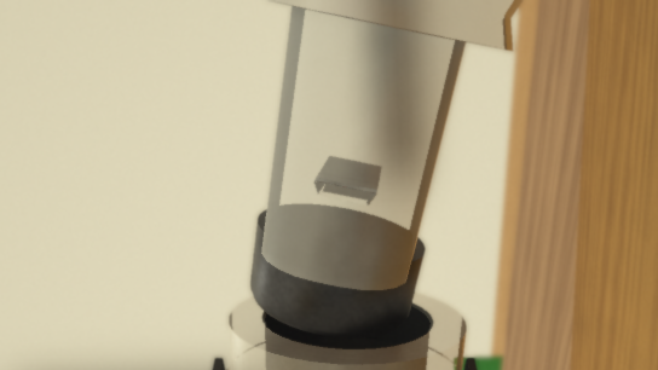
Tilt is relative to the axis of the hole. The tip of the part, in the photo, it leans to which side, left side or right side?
left

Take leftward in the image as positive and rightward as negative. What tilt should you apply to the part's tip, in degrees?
-9°

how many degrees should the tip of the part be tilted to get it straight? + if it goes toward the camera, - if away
+6°

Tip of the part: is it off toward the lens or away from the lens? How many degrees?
Away from the lens, 6°

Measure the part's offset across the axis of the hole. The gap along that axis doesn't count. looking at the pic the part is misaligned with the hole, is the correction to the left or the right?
to the right

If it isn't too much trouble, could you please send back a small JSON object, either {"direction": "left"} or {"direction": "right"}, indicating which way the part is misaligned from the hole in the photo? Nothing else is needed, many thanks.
{"direction": "left"}
